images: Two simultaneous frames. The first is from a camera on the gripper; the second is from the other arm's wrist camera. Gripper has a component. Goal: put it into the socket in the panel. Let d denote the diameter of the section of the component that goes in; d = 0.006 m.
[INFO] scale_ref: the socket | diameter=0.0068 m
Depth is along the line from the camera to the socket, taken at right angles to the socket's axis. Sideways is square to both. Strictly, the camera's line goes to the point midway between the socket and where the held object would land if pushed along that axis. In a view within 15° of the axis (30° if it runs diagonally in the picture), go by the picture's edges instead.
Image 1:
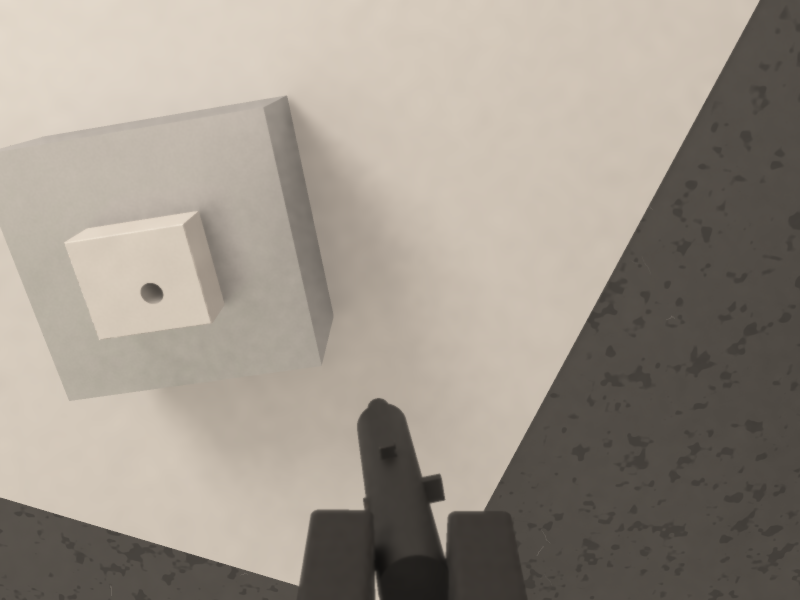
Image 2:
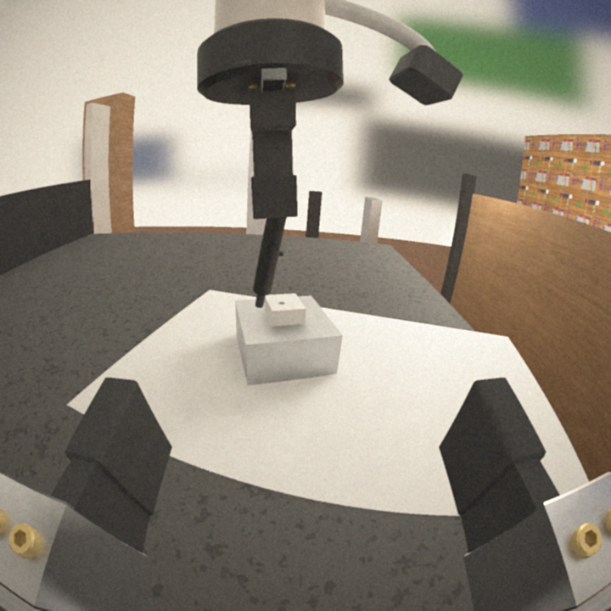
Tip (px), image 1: [378, 408]
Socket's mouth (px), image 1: [151, 293]
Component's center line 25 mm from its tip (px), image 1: [386, 450]
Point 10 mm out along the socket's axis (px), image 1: [139, 306]
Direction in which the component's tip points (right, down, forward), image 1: [-0.10, -0.23, 0.97]
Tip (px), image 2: [259, 305]
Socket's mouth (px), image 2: [281, 303]
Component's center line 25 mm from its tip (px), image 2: [265, 273]
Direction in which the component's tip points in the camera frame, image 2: [-0.23, 0.84, 0.48]
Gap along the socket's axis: 29 mm
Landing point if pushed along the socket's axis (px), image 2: [259, 341]
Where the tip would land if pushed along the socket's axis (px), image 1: [381, 359]
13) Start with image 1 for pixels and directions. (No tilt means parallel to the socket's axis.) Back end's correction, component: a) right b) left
b
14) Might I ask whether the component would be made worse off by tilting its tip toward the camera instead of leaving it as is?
No
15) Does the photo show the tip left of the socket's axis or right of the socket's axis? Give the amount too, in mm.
71 mm right
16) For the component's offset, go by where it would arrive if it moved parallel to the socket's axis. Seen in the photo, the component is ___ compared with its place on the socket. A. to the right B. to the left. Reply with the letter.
A
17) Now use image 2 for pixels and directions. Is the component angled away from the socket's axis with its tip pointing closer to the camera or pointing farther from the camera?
Farther
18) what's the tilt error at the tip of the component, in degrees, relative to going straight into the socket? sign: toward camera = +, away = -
-6°
